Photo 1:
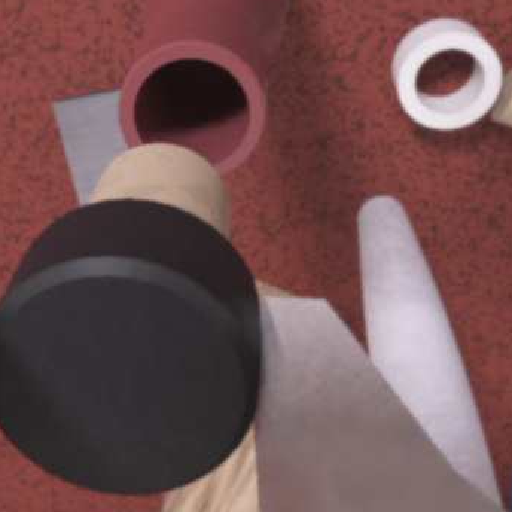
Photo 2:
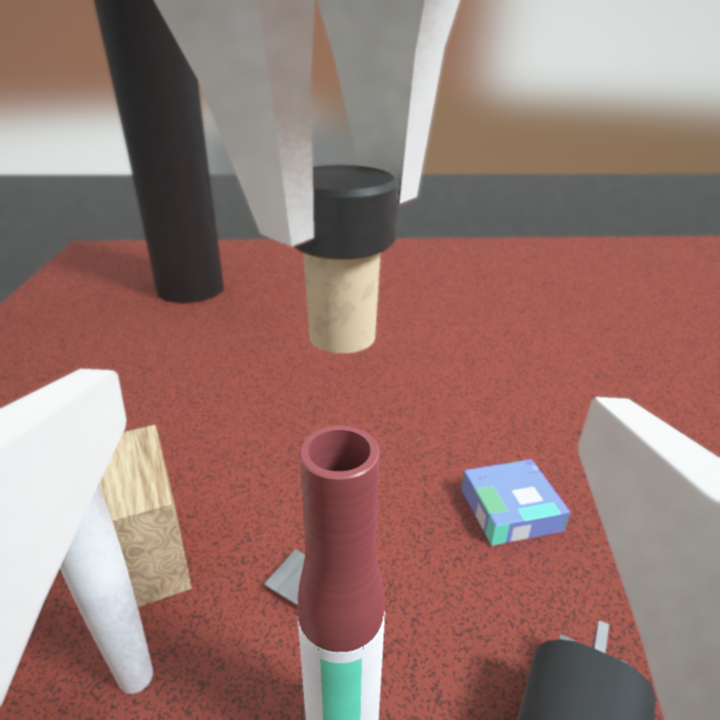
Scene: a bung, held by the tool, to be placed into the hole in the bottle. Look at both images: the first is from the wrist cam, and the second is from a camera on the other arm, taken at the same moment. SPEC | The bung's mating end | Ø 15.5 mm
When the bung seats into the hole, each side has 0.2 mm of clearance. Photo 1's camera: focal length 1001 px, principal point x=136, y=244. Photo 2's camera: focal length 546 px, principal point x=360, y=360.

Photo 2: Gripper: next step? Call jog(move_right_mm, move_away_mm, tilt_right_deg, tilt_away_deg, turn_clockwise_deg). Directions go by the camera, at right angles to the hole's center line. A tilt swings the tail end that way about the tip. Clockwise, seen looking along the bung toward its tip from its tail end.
jog(-0.9, -0.1, 0, 0, 0)
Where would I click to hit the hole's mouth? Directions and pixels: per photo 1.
x=191, y=114
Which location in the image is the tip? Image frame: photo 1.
x=161, y=207
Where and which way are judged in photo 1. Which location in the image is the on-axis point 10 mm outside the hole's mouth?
x=185, y=139
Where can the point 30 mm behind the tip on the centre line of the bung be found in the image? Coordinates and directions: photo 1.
x=123, y=357
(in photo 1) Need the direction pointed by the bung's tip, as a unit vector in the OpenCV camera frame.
[0.12, -0.43, 0.89]
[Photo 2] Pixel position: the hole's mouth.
x=339, y=449
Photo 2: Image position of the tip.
x=342, y=336
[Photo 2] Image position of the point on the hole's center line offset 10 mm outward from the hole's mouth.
x=339, y=418
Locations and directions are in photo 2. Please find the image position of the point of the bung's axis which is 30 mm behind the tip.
x=341, y=201
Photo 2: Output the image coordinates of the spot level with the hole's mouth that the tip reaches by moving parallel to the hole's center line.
x=343, y=449
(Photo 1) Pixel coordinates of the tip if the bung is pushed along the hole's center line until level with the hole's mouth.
x=186, y=111
